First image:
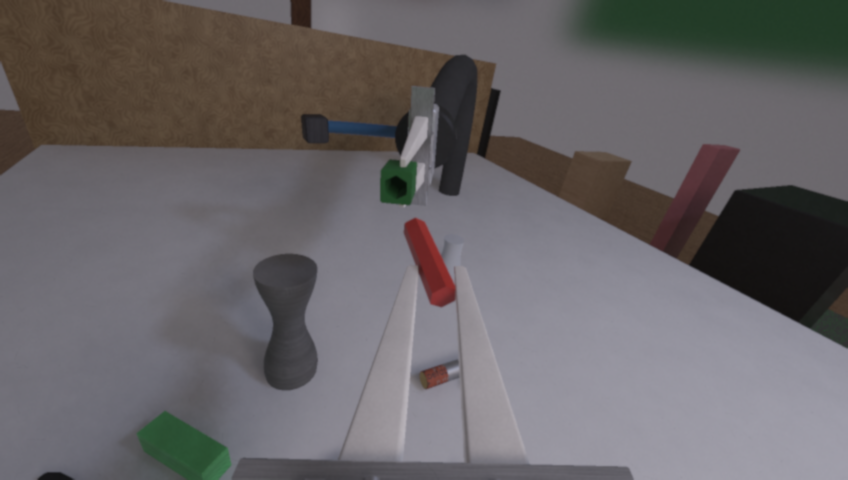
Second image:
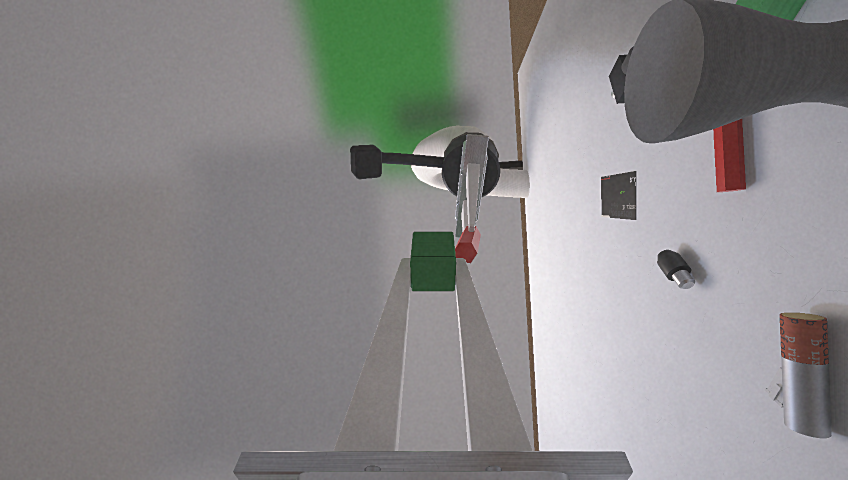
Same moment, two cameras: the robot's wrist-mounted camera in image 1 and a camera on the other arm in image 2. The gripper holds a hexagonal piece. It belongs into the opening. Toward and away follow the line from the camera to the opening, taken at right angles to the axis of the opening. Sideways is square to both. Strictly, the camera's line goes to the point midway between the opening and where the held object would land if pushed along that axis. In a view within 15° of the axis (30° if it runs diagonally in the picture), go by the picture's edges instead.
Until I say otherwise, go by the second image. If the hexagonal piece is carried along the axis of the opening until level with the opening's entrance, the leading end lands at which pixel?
(467, 266)
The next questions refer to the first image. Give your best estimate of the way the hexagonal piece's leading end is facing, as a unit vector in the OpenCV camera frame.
[-0.29, -0.60, 0.75]
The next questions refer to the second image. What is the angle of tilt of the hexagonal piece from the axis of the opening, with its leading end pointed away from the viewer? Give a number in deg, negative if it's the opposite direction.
-22.9
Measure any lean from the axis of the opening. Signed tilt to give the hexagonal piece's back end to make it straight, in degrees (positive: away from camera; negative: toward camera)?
-22.9°
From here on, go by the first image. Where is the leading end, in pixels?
(414, 227)
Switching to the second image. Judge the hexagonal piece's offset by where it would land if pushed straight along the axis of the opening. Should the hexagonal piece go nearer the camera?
Yes
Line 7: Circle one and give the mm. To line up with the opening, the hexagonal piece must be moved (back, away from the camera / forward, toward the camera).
Forward, toward the camera, 17 mm
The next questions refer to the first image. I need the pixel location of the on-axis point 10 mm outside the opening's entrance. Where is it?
(393, 192)
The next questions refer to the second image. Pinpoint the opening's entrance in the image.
(433, 246)
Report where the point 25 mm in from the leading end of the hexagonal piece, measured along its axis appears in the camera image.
(467, 244)
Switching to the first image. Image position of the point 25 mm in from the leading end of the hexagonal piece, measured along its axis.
(424, 251)
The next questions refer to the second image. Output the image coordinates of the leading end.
(465, 252)
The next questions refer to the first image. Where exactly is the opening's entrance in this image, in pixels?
(395, 187)
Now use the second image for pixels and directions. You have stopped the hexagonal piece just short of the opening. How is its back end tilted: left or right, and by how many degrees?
Right, 8.0°
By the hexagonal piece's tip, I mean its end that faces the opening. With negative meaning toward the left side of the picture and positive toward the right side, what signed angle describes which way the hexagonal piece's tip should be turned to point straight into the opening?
+8.0°
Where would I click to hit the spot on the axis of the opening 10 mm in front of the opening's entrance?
(433, 237)
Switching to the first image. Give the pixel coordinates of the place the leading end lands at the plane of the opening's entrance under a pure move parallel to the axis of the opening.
(416, 218)
